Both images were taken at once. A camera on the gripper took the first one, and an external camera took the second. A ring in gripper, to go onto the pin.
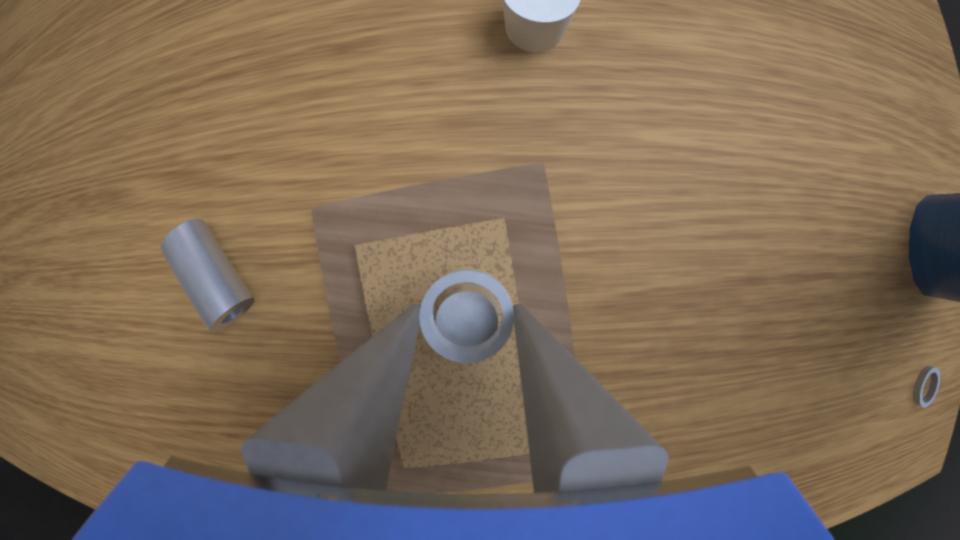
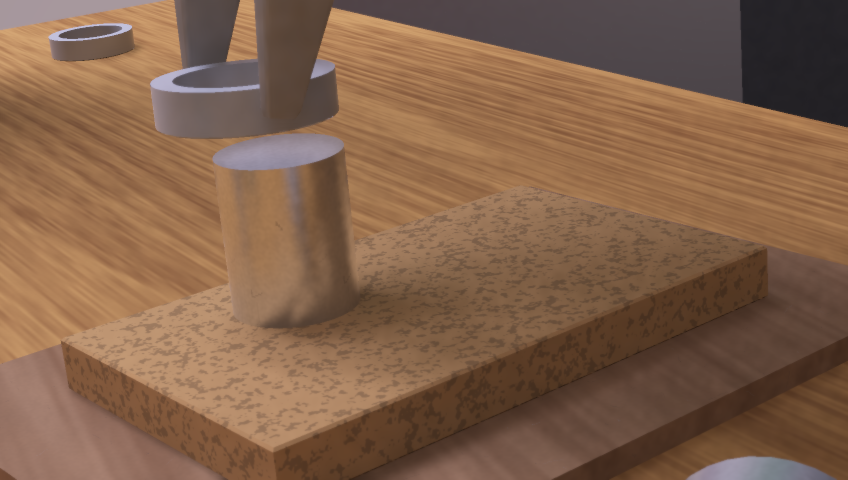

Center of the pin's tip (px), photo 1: (466, 322)
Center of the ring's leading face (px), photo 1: (467, 313)
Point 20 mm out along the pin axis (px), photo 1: (462, 334)
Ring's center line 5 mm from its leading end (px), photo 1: (466, 316)
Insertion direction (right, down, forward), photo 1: [0.04, -0.07, 1.00]
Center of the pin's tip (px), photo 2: (278, 151)
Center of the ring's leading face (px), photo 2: (248, 118)
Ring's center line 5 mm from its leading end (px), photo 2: (244, 91)
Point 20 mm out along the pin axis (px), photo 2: (265, 42)
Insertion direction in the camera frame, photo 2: [0.09, 0.94, 0.32]
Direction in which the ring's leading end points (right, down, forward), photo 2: [0.08, 0.96, 0.27]
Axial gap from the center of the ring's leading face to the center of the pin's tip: 6.9 mm
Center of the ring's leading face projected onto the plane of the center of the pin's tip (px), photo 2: (252, 155)
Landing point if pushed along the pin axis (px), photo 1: (468, 310)
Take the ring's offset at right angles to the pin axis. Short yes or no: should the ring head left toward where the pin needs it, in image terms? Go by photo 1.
Yes
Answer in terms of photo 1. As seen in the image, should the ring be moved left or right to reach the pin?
Left
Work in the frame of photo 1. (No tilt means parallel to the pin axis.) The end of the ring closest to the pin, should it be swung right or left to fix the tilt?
It should be swung right.
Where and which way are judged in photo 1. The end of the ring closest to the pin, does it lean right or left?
It leans left.
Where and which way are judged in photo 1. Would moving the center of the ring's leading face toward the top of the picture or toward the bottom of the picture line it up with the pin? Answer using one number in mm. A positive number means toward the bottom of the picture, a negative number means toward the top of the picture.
+4.7
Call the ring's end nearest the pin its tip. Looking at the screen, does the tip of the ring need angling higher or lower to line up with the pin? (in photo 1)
Lower
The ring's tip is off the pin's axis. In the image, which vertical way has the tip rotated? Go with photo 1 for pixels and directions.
Up
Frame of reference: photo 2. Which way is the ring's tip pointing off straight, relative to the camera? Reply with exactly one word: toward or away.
toward
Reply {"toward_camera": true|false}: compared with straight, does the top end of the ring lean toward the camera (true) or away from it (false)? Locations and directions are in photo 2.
{"toward_camera": false}
